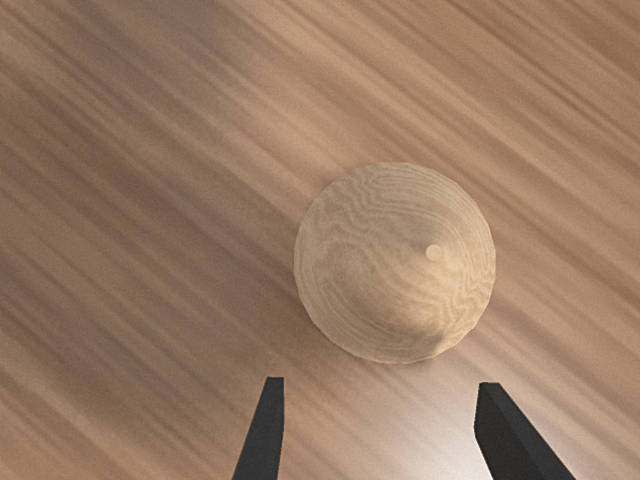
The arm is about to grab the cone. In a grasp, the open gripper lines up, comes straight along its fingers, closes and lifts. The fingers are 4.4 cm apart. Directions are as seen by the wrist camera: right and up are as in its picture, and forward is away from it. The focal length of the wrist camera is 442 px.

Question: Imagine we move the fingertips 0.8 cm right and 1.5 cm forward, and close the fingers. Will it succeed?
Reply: No

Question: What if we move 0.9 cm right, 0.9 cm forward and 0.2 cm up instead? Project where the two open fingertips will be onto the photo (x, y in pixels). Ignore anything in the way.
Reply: [323, 381] and [500, 385]

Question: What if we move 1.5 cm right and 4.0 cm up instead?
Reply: [350, 227] and [542, 231]
